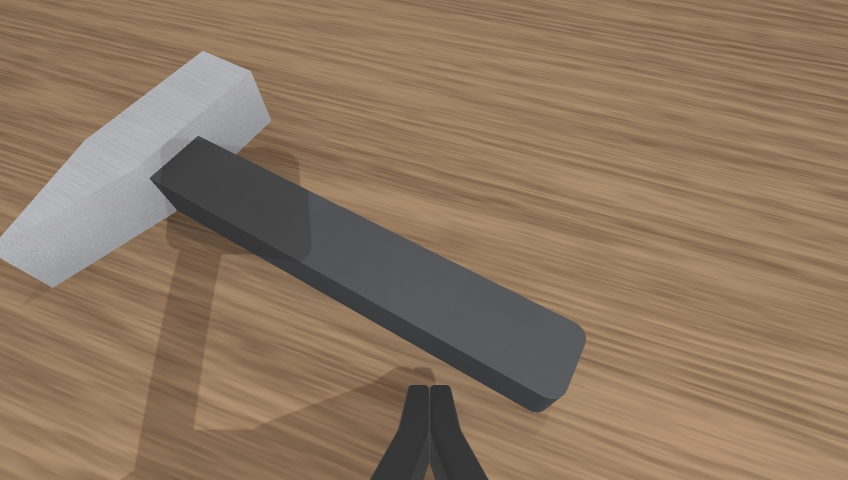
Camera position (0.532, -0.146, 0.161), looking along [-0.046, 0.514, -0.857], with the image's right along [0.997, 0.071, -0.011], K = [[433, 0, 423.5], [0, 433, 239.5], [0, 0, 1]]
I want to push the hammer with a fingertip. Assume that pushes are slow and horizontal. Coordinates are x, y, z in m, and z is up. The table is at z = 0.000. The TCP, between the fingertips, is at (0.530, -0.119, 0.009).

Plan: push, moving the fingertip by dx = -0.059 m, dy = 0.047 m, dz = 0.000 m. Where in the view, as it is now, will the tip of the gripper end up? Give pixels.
(288, 268)

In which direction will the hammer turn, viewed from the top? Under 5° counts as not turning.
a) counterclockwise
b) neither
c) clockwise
b
